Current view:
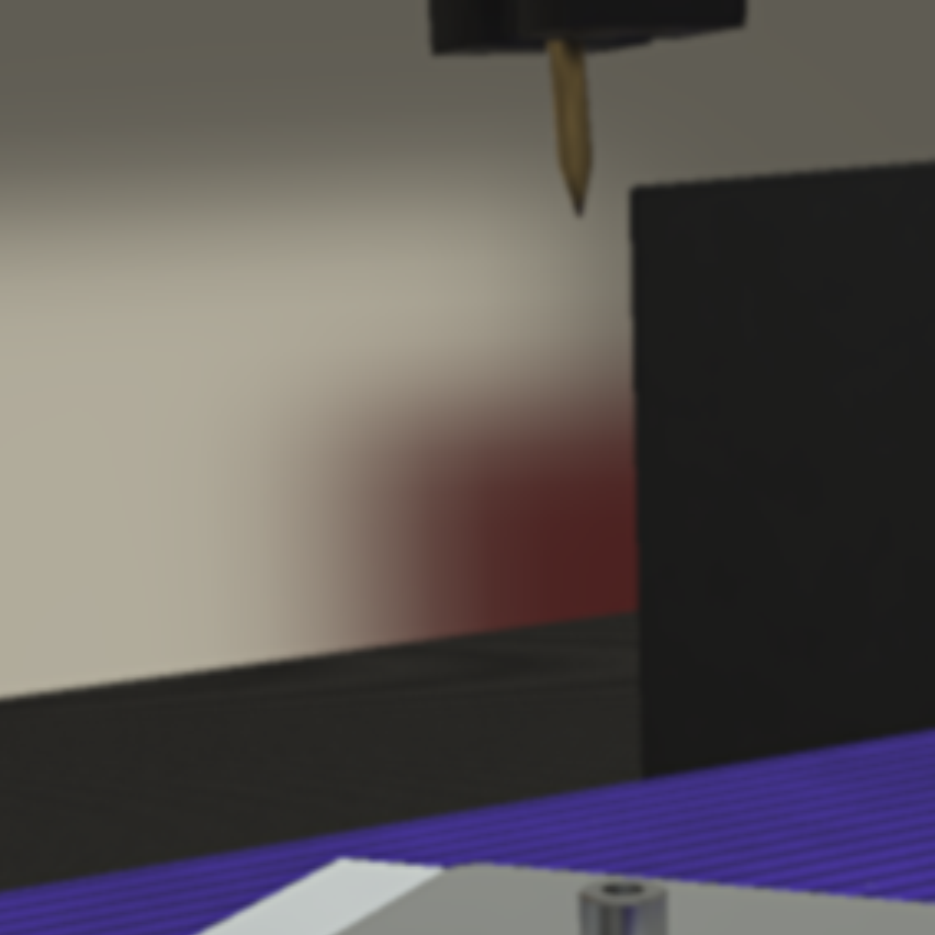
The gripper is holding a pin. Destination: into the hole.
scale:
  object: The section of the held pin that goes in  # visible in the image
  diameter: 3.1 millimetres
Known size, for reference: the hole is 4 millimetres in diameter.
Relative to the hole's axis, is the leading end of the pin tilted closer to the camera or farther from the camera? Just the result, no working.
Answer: closer

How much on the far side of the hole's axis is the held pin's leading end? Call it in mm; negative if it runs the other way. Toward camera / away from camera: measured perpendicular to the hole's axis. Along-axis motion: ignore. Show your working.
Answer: Leading end at (579, 216), hole at (622, 889)
Gap along the axis ≈ 61.6 mm
Pushed straight in, it lands at (597, 888)
Its miss has a component of 1.1 px farther from the camera
Scale that way ≈ 2.9 px/mm
Offset = 1.1 / 2.9 = 0.4 mm
So: 0.4

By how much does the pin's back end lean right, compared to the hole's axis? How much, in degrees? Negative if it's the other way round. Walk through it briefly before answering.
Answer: Leading end at (579, 216)
10 mm back along its center line: (570, 102)
If it were straight, that would be at (576, 100)
The difference has a component of 6.1 px left
At about 11.48 px/mm, that's 6.1 / 11.48 = 0.5 mm
Its back end leans asin(0.5 / 10) = 3° that way, so its leading end points right
So: -3

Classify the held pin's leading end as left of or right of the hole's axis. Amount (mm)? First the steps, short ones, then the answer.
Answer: Leading end at (579, 216), hole at (622, 889)
Gap along the axis ≈ 61.6 mm
Pushed straight in, it lands at (597, 888)
Its miss has a component of 25.6 px left
Scale that way ≈ 10.8 px/mm
Offset = 25.6 / 10.8 = 2.4 mm
So: left, 2.4 mm
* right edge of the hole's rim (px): (644, 889)
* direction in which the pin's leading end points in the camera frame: [0.09, 0.99, 0.07]
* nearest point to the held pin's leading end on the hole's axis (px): (606, 215)
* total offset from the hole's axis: 2.4 mm
